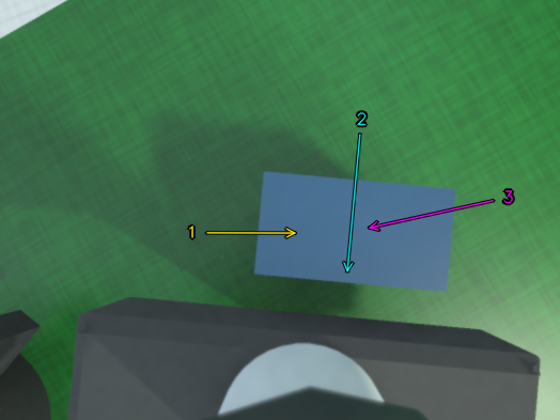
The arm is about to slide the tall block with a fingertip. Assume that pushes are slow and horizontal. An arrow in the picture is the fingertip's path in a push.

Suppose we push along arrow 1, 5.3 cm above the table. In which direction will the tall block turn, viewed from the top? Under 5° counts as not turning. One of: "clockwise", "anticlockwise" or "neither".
neither
